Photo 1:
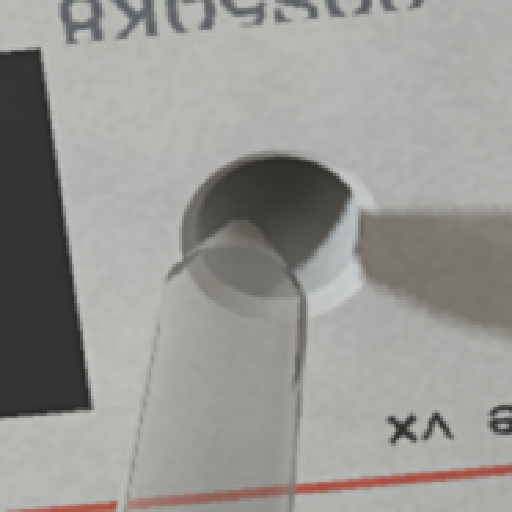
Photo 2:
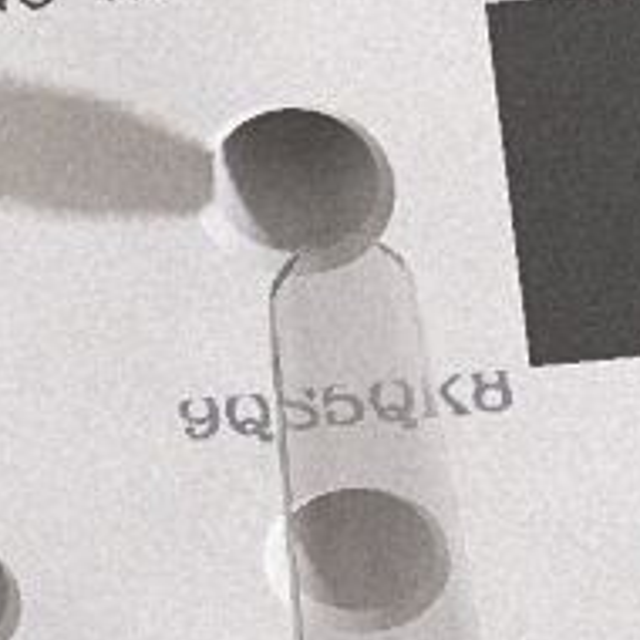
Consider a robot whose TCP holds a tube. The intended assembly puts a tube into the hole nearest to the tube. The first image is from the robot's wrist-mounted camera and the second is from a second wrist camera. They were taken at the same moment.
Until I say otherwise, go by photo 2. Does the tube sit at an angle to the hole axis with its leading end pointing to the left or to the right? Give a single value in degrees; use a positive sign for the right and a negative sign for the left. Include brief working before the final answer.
Leading end at (333, 230)
30 mm back along its center line: (374, 533)
If it were straight, that would be at (303, 545)
The difference has a component of 69.2 px to the right
At about 19.03 px/mm, that's 69.2 / 19.03 = 3.6 mm
Its tail end leans asin(3.6 / 30) = 7° that way, so its leading end points to the left
=> -7
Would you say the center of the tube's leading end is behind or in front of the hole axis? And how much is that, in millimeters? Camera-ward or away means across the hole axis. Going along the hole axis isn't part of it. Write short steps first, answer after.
Photo 2: leading end at (333, 230), hole at (293, 190)
Photo 1: leading end at (242, 235), hole at (280, 237)
Let g be the gap along the axis, d the offset away from photo 2's camera, and s the offset to the right in photo 2
s ≈ 2.9 mm
In photo 2 it looks 2.2 mm out along the axis: 0.54 g + 0.84 d - 0.02 s = 2.2
In photo 1 it looks -0.4 mm out along the axis: 0.53 g - 0.82 d - 0.22 s = -0.4
Solving: g = 2.3 mm, d = 1.2 mm
=> 1.2 mm behind
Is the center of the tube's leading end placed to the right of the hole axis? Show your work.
Leading end at (333, 230), hole at (293, 190)
Gap along the axis ≈ 2.3 mm
Pushed straight in, it lands at (335, 211)
Its miss has a component of 43.9 px to the right
Scale that way ≈ 15.3 px/mm
Offset = 43.9 / 15.3 = 2.9 mm
=> Yes
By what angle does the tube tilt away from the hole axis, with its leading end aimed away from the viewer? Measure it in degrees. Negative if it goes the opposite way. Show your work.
If it were straight, the tube would be seen about 33° from end-on
It's seen about 32° from end-on
Its tail end leans 33 - 32 = 1° toward the viewer, so its leading end points away from the viewer
=> +1
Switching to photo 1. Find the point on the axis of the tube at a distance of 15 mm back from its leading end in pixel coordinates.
(223, 374)
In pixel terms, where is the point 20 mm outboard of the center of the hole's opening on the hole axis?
(304, 422)
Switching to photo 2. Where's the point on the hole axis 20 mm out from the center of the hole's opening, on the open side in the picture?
(269, 377)
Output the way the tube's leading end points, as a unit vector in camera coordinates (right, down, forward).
[-0.12, -0.39, 0.91]
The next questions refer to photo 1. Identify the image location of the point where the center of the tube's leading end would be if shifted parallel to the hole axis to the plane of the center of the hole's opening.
(240, 216)
